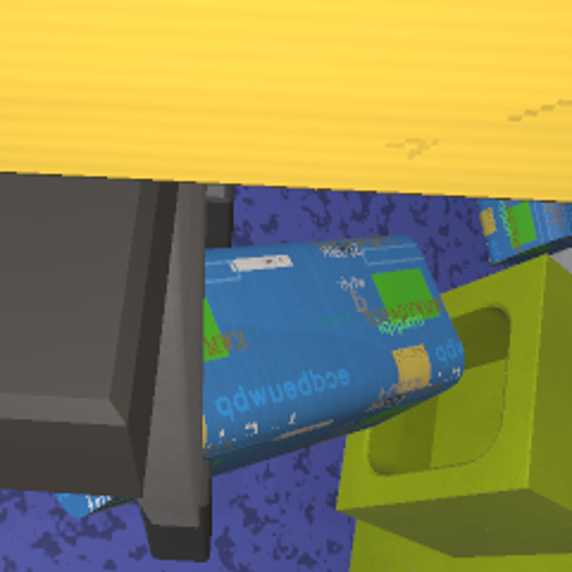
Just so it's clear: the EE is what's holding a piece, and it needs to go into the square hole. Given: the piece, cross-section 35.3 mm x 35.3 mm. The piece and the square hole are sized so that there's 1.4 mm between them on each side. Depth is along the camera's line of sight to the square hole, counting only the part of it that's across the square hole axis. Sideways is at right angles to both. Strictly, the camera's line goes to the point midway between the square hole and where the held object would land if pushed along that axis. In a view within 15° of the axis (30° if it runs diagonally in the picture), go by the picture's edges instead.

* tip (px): [380, 336]
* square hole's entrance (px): [431, 392]
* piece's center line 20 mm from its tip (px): [320, 348]
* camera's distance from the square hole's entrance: 18.8 cm
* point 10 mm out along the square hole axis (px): [403, 376]
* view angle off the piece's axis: 38 degrees
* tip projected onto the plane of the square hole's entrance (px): [434, 368]
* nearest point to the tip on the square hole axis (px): [376, 360]
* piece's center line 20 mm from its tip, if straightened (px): [316, 298]
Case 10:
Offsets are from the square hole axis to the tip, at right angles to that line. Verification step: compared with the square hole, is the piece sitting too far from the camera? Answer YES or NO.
YES
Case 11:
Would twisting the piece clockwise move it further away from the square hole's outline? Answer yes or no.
No
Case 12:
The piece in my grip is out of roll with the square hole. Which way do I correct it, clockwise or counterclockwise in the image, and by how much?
Clockwise, by 11°.
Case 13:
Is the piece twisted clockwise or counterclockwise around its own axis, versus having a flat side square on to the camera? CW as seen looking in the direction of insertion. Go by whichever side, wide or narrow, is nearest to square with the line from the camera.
counterclockwise
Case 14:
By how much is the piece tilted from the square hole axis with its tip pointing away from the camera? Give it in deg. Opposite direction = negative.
+21
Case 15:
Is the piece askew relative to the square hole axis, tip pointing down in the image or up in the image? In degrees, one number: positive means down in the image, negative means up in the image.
-25
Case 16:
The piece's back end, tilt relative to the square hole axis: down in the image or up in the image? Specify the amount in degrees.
25 degrees down
